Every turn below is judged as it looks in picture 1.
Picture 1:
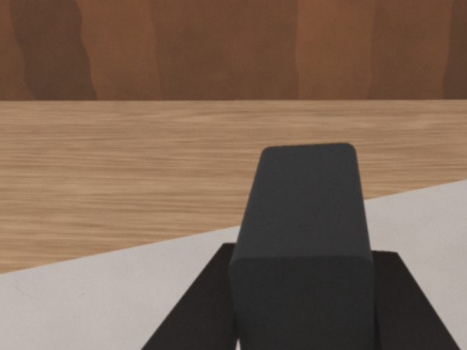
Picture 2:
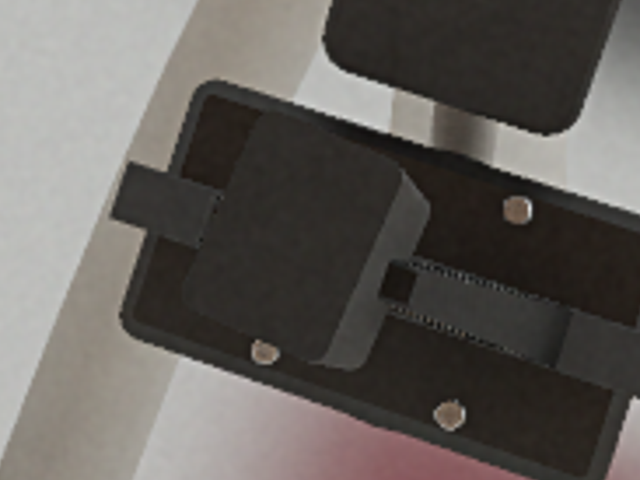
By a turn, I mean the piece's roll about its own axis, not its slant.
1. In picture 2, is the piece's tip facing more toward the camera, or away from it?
Toward
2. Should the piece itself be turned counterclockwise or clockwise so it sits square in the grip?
Clockwise
